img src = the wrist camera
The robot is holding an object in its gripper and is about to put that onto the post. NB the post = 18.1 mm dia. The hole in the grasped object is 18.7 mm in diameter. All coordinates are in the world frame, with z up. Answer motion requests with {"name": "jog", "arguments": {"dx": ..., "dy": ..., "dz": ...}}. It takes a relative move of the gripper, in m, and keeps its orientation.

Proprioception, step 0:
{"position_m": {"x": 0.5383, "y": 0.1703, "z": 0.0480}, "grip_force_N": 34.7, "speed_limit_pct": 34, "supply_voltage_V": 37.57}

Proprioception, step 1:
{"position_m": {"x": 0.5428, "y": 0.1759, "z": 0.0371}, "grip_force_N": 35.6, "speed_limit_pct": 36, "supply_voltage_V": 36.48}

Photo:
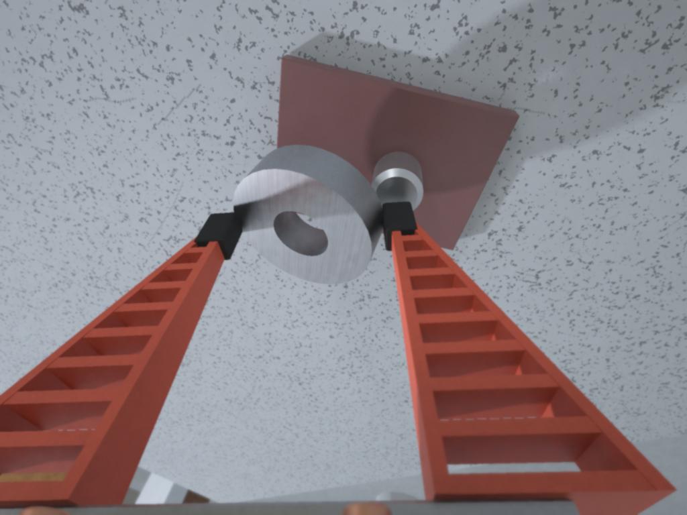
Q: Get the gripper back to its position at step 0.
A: {"name": "jog", "arguments": {"dx": -0.0045, "dy": -0.0056, "dz": 0.0109}}
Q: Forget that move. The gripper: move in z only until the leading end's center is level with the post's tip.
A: {"name": "jog", "arguments": {"dx": 0.0000, "dy": 0.0000, "dz": -0.0061}}
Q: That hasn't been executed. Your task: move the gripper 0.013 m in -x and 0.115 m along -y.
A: {"name": "jog", "arguments": {"dx": -0.0130, "dy": -0.1150, "dz": 0.0000}}
